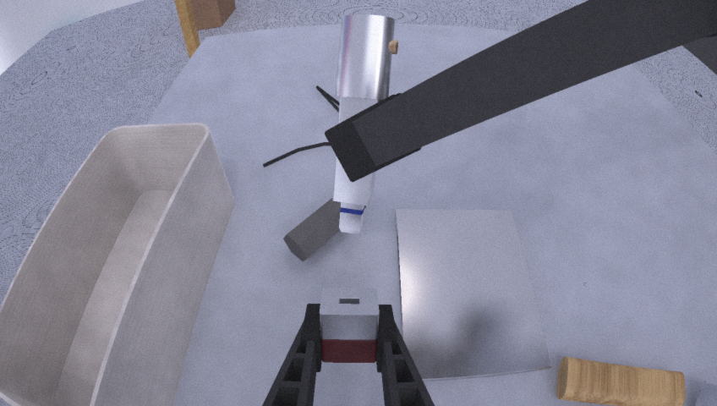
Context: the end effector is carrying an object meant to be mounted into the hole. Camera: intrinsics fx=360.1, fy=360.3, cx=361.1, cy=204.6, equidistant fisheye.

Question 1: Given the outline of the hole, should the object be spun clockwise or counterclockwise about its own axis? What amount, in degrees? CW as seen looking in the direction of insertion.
counterclockwise, 15°
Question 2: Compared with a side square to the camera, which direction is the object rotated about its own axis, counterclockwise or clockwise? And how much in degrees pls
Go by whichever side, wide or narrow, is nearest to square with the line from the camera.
clockwise, 13°
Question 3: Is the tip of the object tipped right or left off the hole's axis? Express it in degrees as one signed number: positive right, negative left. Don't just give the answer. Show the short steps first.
Tip at (350, 232)
50 mm back along its center line: (363, 71)
If it were straight, that would be at (353, 70)
The difference has a component of 10.6 px right
At about 3.46 px/mm, that's 10.6 / 3.46 = 3.1 mm
Its back end leans asin(3.1 / 50) = 4° that way, so its tip points left
=> -4
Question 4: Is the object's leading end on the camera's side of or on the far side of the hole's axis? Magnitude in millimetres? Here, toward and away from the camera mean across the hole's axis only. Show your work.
Tip at (350, 232), hole at (349, 300)
Gap along the axis ≈ 26.9 mm
Pushed straight in, it lands at (349, 300)
Its miss has a component of 0.0 px towards the camera
Scale that way ≈ 1.63 px/mm
Offset = 0.0 / 1.63 = 0.0 mm
=> 0.0 mm
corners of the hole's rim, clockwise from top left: (339, 297), (359, 298), (359, 303), (339, 303)
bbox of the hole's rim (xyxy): [339, 297, 359, 303]
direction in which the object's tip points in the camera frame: [-0.08, 0.96, 0.27]
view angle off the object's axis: 70°
